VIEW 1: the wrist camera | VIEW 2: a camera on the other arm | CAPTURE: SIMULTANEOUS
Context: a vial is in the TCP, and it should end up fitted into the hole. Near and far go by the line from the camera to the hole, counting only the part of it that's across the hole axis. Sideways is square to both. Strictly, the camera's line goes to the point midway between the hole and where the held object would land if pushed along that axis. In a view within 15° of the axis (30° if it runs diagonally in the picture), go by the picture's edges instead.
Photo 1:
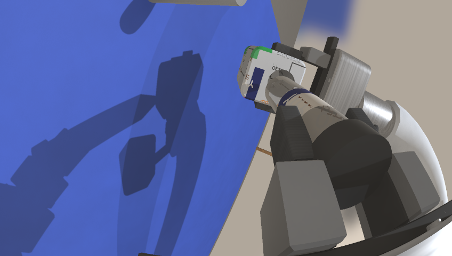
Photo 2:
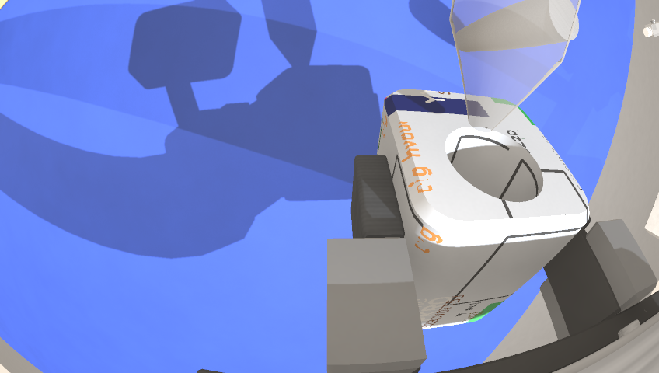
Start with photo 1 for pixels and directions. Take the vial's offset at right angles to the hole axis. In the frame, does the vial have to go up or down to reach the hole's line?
It has to go up in the frame.
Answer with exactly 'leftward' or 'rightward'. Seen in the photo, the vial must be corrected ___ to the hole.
rightward
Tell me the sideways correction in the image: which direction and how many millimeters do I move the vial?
Right, 7 mm
